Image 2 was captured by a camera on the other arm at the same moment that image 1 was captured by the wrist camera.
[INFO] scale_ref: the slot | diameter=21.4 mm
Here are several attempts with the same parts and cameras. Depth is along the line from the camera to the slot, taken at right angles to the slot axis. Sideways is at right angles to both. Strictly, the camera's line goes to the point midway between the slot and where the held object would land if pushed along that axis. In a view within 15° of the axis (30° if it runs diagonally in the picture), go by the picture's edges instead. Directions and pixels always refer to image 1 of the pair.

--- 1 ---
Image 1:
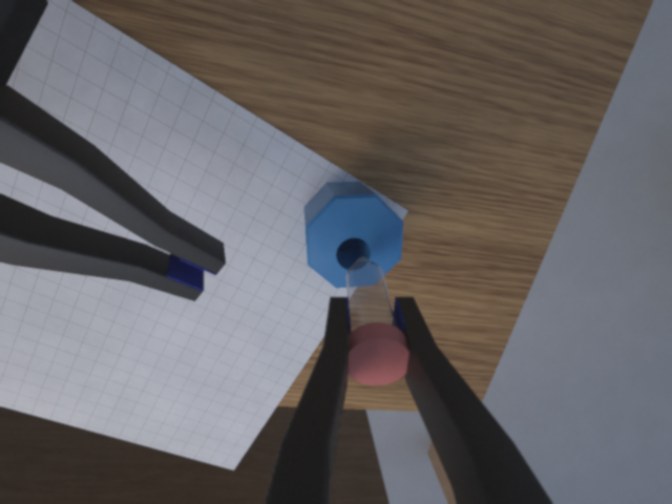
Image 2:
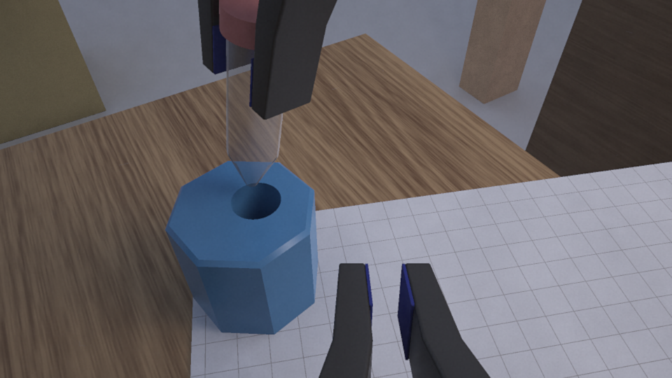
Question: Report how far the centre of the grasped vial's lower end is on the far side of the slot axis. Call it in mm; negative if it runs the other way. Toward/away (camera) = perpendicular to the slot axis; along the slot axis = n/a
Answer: 3
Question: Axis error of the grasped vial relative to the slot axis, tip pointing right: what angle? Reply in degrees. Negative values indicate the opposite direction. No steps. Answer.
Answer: 9
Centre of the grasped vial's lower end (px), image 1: [362, 260]
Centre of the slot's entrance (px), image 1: [353, 254]
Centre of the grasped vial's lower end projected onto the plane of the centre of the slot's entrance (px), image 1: [360, 256]
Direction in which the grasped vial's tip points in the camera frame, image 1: [0.00, -0.47, 0.88]
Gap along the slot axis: 7 mm

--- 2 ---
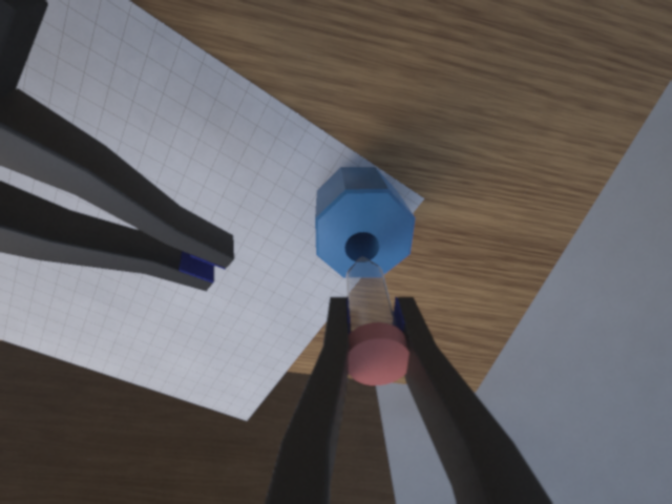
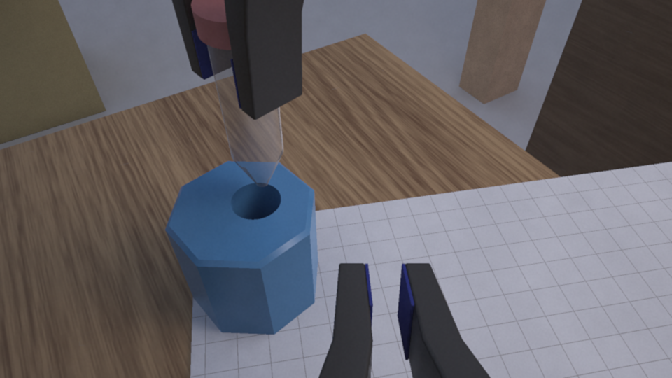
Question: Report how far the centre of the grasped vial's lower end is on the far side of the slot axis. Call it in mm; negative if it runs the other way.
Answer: 4
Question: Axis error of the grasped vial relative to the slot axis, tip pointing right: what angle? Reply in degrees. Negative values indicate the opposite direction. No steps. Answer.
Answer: 2
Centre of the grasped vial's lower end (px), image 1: [362, 260]
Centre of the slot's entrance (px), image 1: [362, 247]
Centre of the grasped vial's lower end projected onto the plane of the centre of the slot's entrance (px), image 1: [360, 253]
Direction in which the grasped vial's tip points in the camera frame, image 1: [0.00, -0.47, 0.88]
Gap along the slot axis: 8 mm

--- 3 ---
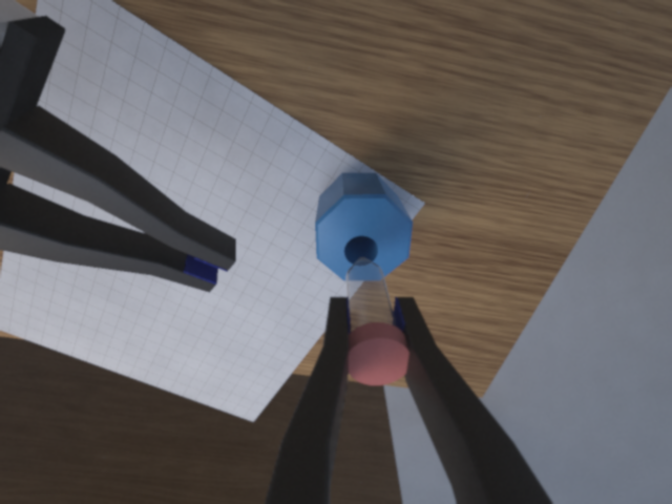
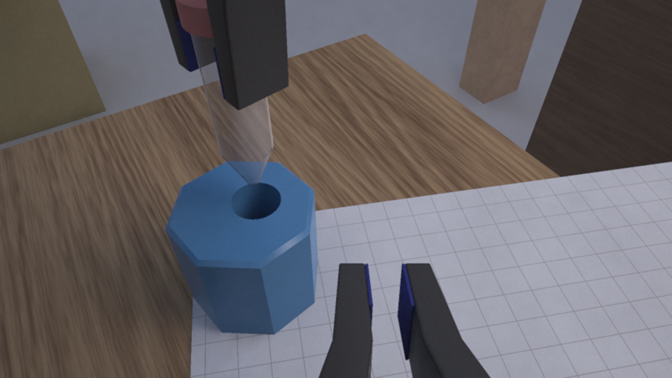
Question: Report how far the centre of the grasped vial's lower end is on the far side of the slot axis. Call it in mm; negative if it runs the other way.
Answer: 0
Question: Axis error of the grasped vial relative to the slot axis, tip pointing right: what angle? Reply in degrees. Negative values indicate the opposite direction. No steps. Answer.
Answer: 0
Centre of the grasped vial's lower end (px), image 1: [362, 260]
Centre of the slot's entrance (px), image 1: [361, 251]
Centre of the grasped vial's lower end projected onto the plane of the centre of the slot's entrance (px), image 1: [360, 251]
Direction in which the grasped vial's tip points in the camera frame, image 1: [0.00, -0.46, 0.89]
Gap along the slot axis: 12 mm

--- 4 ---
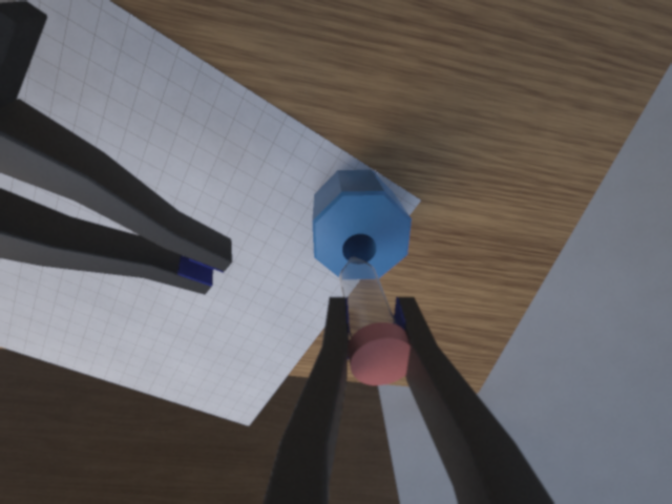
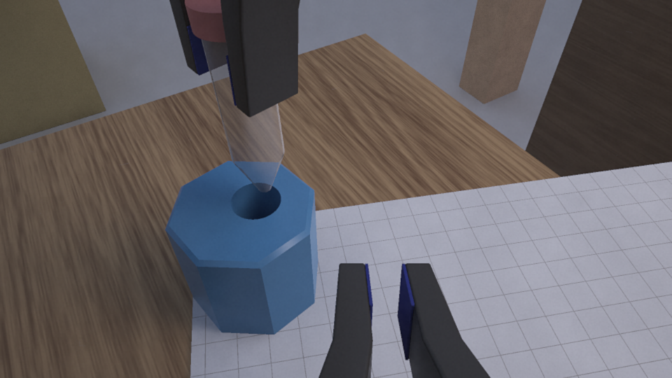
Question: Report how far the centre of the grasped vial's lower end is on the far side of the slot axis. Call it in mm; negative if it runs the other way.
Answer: 2
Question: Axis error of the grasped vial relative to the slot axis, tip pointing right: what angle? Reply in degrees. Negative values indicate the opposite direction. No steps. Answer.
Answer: -3
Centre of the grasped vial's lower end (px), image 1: [353, 260]
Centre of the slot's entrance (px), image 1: [359, 249]
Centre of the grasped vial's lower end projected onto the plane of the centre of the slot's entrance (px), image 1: [351, 253]
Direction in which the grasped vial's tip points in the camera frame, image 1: [-0.09, -0.46, 0.88]
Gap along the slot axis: 9 mm

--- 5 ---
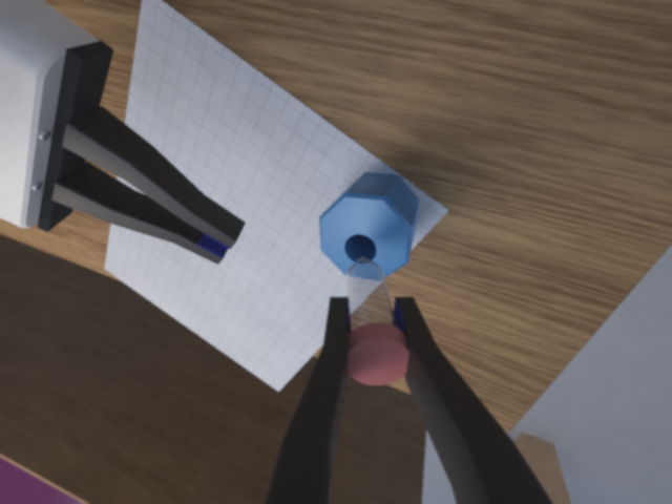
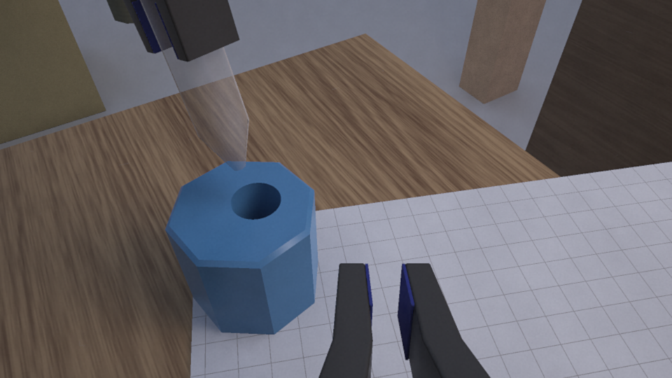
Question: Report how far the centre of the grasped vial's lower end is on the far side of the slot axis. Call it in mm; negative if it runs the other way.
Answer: -4
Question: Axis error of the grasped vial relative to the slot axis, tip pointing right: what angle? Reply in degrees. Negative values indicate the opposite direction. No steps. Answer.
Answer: -16
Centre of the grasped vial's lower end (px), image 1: [362, 260]
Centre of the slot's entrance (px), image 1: [360, 249]
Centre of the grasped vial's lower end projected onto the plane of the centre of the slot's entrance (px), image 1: [368, 247]
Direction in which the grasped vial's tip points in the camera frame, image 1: [0.00, -0.47, 0.88]
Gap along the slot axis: 17 mm
